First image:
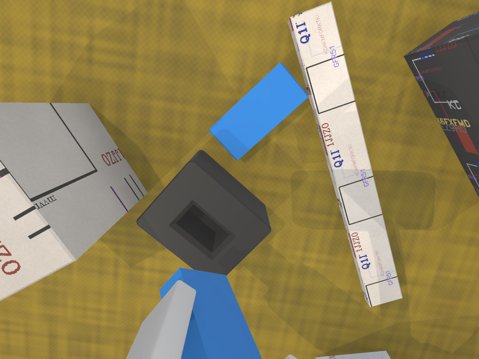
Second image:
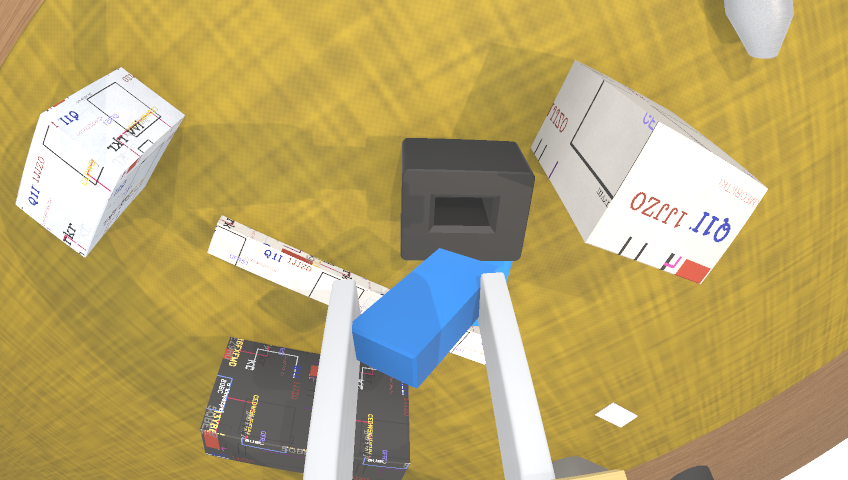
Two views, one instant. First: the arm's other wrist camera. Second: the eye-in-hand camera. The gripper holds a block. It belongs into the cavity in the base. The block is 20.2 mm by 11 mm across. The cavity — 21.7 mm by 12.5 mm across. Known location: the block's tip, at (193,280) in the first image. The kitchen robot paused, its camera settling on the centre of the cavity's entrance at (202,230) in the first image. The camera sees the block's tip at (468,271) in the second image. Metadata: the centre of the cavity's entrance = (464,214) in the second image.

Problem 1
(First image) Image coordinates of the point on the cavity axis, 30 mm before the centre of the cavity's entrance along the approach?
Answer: (191,267)
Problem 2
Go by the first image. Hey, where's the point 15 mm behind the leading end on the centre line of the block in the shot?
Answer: (208,323)
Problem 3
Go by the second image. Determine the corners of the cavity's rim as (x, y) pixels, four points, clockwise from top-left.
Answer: (435,199), (494,200), (490,229), (433,228)
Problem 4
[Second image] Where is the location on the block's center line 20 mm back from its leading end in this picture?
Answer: (434,305)
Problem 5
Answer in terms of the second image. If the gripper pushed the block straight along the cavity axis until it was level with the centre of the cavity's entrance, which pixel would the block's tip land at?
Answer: (457,213)
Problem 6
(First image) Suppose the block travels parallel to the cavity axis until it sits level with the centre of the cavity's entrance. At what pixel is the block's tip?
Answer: (205,235)
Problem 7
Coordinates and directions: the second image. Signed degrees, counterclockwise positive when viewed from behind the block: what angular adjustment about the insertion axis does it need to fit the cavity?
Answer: -4
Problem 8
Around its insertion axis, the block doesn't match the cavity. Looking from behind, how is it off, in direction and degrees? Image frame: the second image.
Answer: Counter-clockwise by 4°
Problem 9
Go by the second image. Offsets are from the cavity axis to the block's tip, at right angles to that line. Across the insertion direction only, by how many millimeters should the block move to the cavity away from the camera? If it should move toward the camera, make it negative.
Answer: +1 mm
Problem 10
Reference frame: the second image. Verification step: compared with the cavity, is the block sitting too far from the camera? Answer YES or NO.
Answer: NO
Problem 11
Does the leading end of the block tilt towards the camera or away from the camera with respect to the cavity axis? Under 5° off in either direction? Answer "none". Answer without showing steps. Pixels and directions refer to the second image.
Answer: away
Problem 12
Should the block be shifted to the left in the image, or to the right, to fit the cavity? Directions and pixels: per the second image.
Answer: It should be shifted to the right.
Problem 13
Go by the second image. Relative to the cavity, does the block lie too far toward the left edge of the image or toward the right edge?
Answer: It lies too far toward the left edge.
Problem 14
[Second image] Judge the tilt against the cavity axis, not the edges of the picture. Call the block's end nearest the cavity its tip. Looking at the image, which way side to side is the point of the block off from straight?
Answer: Right
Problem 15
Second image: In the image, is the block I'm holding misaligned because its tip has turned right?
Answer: Yes
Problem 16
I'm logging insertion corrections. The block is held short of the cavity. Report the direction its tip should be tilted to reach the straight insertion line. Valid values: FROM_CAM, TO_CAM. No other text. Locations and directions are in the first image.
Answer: FROM_CAM
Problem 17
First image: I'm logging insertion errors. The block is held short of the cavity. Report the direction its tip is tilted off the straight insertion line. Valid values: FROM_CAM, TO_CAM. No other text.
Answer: TO_CAM
